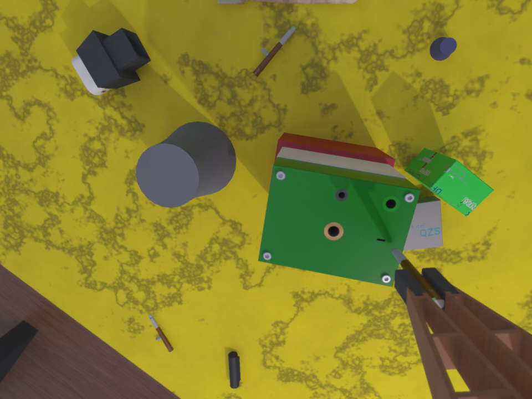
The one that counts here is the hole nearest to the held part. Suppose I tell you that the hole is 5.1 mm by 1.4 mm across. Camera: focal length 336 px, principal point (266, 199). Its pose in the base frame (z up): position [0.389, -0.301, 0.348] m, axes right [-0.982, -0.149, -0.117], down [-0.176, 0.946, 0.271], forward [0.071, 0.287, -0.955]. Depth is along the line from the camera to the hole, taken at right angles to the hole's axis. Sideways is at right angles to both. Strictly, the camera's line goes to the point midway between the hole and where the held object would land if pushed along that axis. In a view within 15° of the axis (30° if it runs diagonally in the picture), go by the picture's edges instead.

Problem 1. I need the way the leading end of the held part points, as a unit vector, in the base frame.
[0.08, 0.01, -1.00]
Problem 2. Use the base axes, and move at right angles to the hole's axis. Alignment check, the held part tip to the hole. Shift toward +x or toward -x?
+x
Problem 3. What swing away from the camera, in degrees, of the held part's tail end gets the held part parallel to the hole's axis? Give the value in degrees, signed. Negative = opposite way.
-2
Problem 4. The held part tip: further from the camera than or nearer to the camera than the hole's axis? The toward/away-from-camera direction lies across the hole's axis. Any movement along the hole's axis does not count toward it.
further
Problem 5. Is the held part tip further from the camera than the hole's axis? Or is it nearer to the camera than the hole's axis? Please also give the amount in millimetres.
further, 7 mm
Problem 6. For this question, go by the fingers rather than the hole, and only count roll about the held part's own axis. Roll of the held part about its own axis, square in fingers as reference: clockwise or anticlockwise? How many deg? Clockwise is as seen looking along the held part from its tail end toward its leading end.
Unclear from this view: probably between 16° clockwise and 18° anticlockwise. I'd look again from closer, or from another side.
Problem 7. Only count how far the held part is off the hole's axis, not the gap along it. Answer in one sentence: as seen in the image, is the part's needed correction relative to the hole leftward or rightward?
Its needed correction is leftward.
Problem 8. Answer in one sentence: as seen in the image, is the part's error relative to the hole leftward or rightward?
Its error is rightward.
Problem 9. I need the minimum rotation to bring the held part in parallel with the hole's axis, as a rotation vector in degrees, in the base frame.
[0, 4, 0]
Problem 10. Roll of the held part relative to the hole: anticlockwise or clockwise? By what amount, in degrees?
Unclear from this view: probably between 7° clockwise and 27° anticlockwise. A closer look or another angle would help.
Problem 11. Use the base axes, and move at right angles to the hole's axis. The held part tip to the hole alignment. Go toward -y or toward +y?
-y
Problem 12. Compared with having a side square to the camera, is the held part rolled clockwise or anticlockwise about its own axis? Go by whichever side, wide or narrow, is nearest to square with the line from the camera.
clockwise
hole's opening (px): (381, 240)
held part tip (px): (393, 248)
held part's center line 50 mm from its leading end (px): (428, 294)
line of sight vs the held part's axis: 30°
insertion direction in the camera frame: [0.12, -0.27, 0.96]
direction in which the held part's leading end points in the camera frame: [0.04, -0.28, 0.96]
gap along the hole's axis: 3 mm
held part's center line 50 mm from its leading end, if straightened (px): (420, 293)
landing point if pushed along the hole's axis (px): (392, 246)
